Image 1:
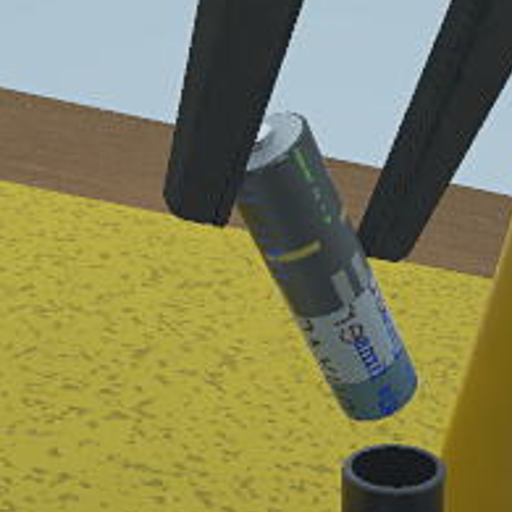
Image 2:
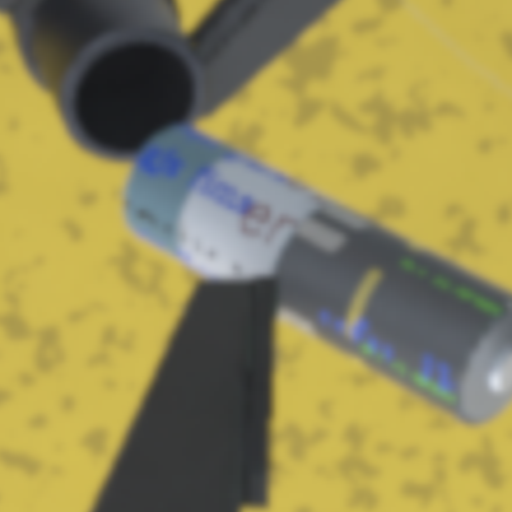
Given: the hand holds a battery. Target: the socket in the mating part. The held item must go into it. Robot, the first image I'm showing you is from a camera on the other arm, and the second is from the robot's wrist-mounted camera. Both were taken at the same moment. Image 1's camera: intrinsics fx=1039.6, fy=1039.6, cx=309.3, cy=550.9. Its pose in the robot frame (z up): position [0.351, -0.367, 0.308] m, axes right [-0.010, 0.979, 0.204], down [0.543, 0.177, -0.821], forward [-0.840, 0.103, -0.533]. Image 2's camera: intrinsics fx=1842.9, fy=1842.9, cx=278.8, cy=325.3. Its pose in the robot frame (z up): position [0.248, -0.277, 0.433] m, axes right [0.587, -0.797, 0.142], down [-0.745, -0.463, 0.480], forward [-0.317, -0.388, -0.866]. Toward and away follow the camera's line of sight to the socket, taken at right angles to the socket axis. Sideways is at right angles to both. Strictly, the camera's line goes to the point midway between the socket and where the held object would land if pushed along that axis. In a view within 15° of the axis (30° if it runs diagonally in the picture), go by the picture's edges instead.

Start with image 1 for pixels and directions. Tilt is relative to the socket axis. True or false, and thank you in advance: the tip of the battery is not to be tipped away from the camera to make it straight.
True

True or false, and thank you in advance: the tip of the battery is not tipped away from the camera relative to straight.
False

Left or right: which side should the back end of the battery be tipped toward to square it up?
Right

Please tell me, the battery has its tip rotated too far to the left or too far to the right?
Too far to the right.

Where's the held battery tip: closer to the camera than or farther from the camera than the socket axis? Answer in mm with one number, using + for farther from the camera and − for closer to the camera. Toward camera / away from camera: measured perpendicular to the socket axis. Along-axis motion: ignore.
3.0

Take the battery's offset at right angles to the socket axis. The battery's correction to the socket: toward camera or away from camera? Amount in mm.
Toward camera, 3.0 mm.
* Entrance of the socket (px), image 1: [394, 466]
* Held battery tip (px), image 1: [379, 392]
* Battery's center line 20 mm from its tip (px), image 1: [337, 305]
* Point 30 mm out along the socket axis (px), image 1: [401, 302]
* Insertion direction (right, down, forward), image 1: [0.01, 0.84, 0.54]
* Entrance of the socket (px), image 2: [135, 98]
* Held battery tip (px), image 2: [166, 181]
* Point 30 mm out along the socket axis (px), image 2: [203, 228]
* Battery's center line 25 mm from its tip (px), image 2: [322, 267]
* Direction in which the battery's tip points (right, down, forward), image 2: [-0.72, -0.42, 0.56]
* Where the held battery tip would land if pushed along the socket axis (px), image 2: [139, 128]
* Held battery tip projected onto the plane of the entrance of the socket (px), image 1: [377, 458]

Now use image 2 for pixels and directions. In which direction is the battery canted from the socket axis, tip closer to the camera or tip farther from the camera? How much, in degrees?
11 deg closer
